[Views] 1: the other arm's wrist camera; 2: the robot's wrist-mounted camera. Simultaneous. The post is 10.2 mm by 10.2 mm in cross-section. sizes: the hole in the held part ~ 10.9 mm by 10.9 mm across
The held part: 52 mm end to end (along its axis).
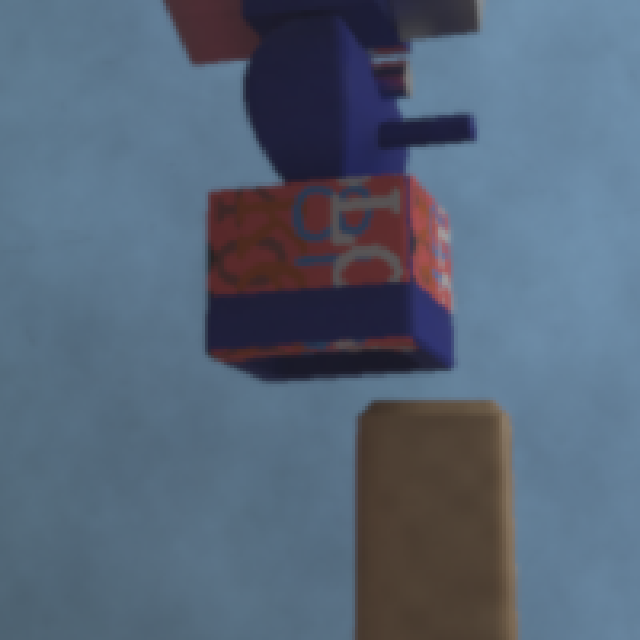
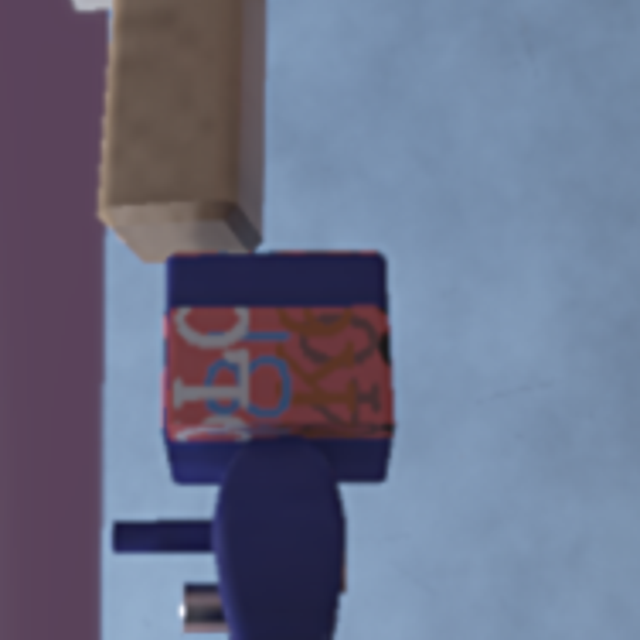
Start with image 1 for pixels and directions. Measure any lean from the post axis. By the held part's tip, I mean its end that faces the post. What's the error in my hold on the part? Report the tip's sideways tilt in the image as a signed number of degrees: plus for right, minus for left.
2°

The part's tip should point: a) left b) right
a

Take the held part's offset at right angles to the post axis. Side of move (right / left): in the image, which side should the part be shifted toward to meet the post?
Right

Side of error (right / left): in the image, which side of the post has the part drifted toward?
Left

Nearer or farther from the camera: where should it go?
nearer

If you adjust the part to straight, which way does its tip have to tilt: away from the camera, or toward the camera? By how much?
Toward the camera, 2 degrees

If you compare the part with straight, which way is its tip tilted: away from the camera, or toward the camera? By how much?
Away from the camera, 2 degrees

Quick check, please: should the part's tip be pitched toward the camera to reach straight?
Yes
